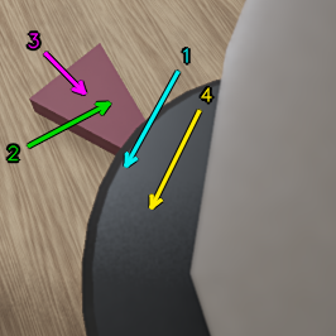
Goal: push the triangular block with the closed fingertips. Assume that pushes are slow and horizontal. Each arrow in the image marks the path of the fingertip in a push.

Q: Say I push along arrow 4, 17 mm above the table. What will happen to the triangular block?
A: It slides, and turns clockwise by about 20° (seen from above).
